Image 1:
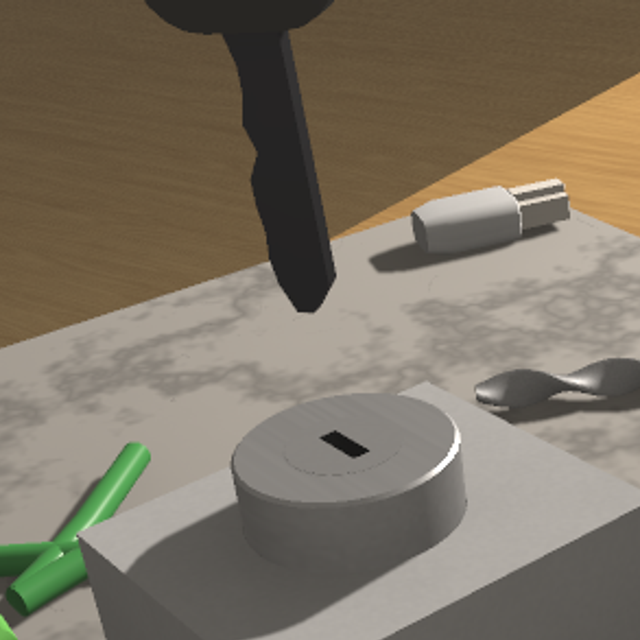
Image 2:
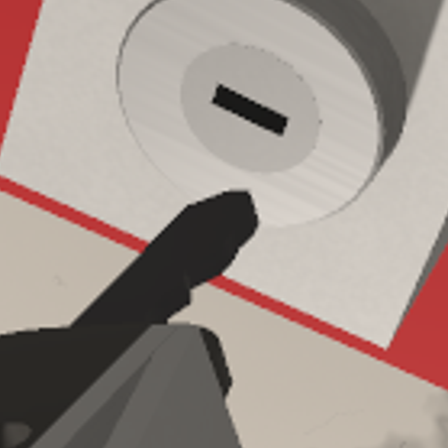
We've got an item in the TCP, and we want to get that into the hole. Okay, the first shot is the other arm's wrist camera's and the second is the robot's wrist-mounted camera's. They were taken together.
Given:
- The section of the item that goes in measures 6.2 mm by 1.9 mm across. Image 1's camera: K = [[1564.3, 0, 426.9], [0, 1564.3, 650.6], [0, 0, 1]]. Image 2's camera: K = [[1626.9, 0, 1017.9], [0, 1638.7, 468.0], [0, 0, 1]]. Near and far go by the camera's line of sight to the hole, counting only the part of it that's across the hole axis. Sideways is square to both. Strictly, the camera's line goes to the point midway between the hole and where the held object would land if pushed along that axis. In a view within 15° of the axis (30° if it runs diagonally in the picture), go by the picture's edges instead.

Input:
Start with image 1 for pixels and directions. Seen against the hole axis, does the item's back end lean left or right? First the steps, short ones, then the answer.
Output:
Leading end at (310, 308)
20 mm back along its center line: (267, 106)
If it were straight, that would be at (276, 103)
The difference has a component of 9.5 px left
At about 11.02 px/mm, that's 9.5 / 11.02 = 0.9 mm
Its back end leans asin(0.9 / 20) = 3° that way, so its leading end points right
So: Left

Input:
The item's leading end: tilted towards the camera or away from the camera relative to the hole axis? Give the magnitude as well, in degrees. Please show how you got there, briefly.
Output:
If it were straight, the item would be seen about 67° from end-on
It's seen about 65° from end-on
Its back end leans 67 - 65 = 2° towards the camera, so its leading end points away from the camera
So: Away, 2°

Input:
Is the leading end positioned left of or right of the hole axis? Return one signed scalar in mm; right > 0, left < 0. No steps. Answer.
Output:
-1.2

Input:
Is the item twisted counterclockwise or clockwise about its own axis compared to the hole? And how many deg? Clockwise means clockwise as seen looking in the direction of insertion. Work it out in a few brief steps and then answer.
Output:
Across its leading end, its midline runs from (301, 308) to (318, 308)
Matched to the hole, that would run from (304, 305) to (315, 311)
So it's rolled about 33° counterclockwise
So: Counterclockwise, 33°

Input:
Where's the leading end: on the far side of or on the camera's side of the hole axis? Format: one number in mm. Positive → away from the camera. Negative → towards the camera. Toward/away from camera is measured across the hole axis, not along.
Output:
4.0

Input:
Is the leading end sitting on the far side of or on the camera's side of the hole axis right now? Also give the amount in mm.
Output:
Far side, 4.0 mm

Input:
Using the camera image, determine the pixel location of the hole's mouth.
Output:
(344, 444)

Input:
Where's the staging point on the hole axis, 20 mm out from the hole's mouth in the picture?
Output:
(314, 256)

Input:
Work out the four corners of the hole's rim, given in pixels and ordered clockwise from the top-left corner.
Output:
(318, 438), (335, 430), (371, 451), (353, 459)

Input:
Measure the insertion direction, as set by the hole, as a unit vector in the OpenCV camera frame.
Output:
[0.11, 0.80, 0.58]

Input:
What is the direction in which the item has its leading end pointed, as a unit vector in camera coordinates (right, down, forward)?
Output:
[0.15, 0.78, 0.61]

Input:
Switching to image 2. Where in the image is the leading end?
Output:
(240, 200)

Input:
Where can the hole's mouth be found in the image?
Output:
(250, 110)

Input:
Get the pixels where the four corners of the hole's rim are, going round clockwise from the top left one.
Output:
(218, 83), (289, 117), (282, 137), (211, 102)

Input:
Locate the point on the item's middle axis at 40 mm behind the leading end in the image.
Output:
(26, 433)

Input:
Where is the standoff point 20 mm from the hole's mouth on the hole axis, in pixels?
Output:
(163, 202)

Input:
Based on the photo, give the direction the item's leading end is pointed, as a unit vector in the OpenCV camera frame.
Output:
[-0.06, -0.51, 0.86]

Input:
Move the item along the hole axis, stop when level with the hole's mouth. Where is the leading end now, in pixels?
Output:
(292, 140)

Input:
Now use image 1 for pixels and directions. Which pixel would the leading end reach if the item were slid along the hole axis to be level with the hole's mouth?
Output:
(329, 428)

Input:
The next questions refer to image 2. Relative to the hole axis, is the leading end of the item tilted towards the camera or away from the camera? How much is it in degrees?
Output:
Away, 3°
